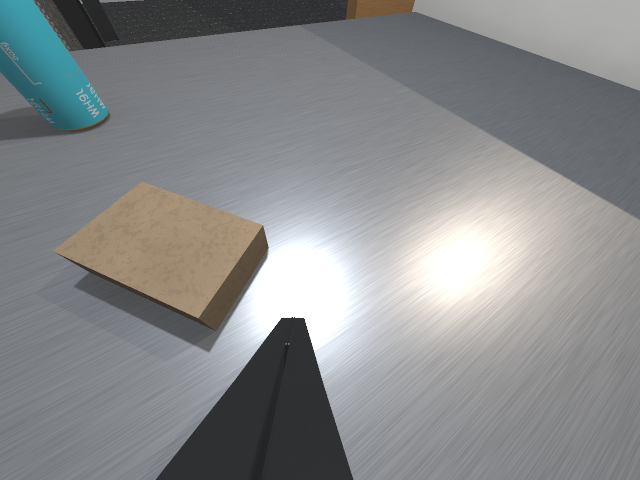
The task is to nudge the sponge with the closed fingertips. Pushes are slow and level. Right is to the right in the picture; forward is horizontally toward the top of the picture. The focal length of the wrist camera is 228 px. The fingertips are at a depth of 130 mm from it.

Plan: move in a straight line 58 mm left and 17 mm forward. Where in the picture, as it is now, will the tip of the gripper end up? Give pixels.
(198, 300)

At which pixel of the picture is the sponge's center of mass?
(175, 249)

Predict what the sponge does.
It slides, and turns clockwise by about 10° (seen from above).
